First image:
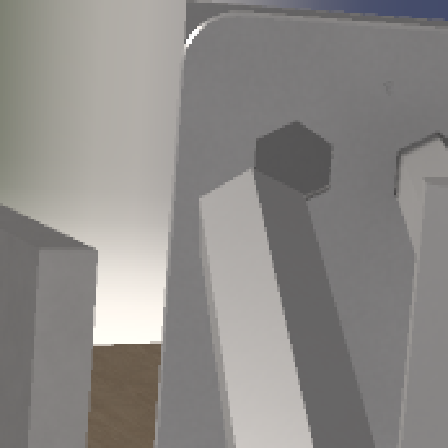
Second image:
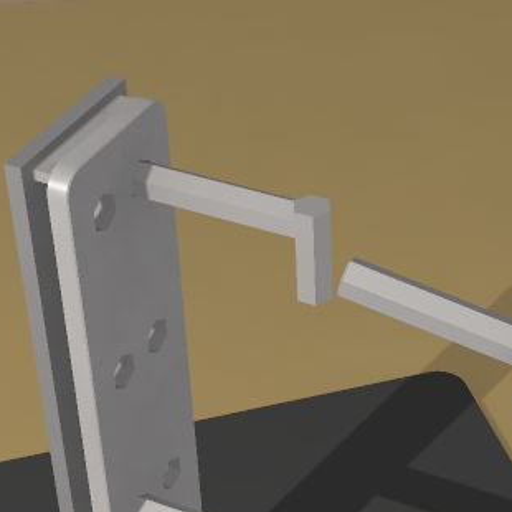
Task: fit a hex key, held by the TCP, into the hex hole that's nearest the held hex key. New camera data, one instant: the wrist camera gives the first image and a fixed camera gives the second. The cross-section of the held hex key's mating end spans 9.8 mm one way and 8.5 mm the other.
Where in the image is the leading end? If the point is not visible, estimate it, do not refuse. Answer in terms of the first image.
x=251, y=221

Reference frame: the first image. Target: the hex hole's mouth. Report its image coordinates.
x=293, y=164

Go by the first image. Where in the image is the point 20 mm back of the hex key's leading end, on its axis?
x=274, y=334

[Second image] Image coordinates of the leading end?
x=344, y=275

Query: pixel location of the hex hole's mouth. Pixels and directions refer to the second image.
x=105, y=212

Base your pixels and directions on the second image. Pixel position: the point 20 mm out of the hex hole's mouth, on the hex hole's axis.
x=176, y=231

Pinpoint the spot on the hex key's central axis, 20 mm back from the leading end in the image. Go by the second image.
x=426, y=308

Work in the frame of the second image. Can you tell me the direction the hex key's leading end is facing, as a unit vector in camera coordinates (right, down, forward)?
[-0.92, -0.38, 0.10]

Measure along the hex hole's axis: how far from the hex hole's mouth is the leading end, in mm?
66 mm

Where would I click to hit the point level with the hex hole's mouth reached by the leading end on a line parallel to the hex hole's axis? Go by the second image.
x=98, y=208

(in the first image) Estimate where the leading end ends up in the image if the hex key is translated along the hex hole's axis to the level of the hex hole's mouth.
x=274, y=142

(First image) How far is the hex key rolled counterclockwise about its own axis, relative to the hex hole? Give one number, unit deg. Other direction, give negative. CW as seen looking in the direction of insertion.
5

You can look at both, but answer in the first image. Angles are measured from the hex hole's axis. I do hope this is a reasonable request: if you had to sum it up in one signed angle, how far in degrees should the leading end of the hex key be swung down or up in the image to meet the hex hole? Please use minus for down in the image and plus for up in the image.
-16°

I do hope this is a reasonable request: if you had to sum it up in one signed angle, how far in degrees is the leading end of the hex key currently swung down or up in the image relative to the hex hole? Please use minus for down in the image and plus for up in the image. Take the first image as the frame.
+16°

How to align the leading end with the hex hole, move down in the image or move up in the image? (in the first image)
Down

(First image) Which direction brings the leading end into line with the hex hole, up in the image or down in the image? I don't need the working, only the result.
Down

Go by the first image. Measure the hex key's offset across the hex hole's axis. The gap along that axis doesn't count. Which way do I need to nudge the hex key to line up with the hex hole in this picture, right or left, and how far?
Right, 2 mm

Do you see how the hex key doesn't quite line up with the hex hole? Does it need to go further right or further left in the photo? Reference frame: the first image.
It needs to go further right.
